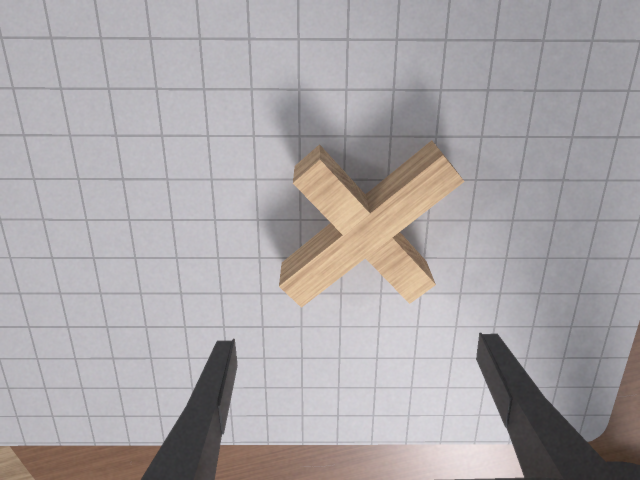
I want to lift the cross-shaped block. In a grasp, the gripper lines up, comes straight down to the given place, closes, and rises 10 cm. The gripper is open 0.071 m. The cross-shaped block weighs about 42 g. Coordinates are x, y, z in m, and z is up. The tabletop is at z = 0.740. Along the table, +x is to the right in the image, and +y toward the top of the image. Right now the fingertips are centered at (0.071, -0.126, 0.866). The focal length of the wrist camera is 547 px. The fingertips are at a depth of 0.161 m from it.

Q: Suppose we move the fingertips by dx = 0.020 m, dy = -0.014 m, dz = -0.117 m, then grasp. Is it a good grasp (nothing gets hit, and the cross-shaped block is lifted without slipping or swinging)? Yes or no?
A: Yes
